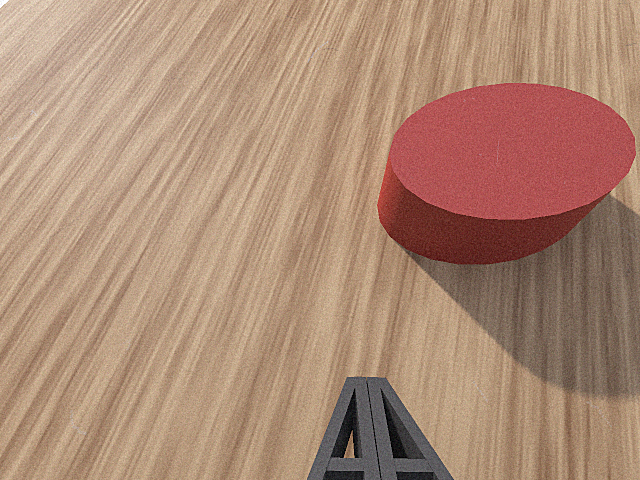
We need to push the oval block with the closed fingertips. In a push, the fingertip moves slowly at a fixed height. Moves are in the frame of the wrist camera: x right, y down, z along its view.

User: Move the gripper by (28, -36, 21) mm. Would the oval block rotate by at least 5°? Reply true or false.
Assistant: false

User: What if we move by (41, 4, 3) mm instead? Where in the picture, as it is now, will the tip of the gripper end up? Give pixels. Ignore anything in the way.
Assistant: (561, 414)
